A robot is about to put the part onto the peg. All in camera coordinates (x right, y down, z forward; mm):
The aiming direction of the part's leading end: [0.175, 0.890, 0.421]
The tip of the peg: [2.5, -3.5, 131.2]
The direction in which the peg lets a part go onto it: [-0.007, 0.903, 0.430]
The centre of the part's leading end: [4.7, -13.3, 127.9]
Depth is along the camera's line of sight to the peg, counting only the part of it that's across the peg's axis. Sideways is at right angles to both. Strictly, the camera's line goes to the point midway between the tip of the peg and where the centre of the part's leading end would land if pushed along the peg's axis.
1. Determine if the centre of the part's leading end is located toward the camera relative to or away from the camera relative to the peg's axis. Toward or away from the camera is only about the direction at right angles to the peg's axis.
away

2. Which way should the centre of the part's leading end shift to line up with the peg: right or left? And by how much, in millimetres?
left, 2.1 mm

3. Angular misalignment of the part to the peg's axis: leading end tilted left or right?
right
